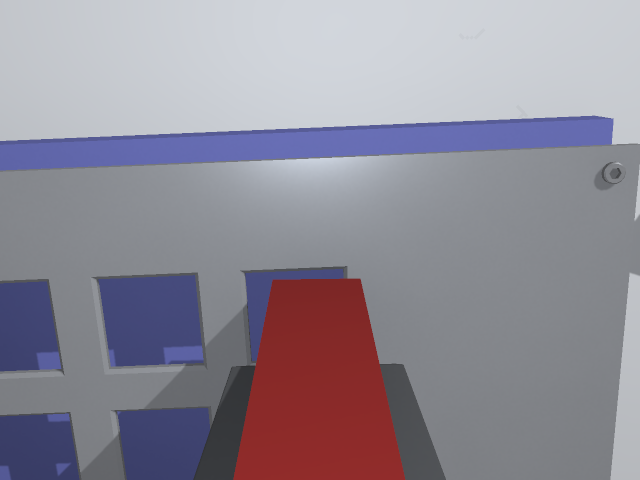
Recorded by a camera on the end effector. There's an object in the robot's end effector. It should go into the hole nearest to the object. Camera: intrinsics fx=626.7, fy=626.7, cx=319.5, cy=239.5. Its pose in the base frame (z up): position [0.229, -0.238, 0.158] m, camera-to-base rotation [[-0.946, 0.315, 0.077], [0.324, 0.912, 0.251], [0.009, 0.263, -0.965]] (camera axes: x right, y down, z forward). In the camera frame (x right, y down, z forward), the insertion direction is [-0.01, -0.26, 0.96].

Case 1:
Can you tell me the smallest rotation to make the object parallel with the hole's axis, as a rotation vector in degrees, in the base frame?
[0, 0, 0]
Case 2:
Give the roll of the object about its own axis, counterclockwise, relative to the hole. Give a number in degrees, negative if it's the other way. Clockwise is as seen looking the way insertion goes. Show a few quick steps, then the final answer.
Across its tip, its midline runs from (273, 320) to (360, 319)
Matched to the hole, that would run from (273, 321) to (360, 318)
So it's rolled about 2° clockwise
Final answer: -2
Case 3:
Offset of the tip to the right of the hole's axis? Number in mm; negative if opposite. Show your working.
Tip at (317, 320), hole at (296, 318)
Gap along the axis ≈ 1.4 mm
Pushed straight in, it lands at (317, 317)
Its miss has a component of 20.7 px right
Scale that way ≈ 4.58 px/mm
Offset = 20.7 / 4.58 = 4.5 mm
Final answer: 4.5
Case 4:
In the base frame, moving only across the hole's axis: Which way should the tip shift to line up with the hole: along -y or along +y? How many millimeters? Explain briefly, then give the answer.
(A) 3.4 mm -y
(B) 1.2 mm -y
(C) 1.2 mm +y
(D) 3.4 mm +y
Move right ≈ -4.5 mm, along [-0.93, 0.35, 0.00]
Move to the far side ≈ 0.4 mm, along [0.35, 0.93, 0.00]
y: -4.5 × 0.35 + 0.4 × 0.93 = -1.2 mm
Final answer: B
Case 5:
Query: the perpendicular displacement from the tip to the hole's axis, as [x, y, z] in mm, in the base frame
[4.4, -1.3, 0.0]
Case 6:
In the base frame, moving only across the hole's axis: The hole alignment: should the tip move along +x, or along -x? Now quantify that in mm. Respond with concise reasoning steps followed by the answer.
Move right ≈ -4.5 mm, along [-0.93, 0.35, 0.00]
Move to the far side ≈ 0.4 mm, along [0.35, 0.93, 0.00]
x: -4.5 × -0.93 + 0.4 × 0.35 = 4.3 mm
Final answer: +x, 4.3 mm
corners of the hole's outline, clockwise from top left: (244, 274), (343, 270), (346, 361), (251, 365)
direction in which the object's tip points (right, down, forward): [-0.01, -0.26, 0.96]
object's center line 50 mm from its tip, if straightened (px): (318, 458)
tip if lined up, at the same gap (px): (296, 320)
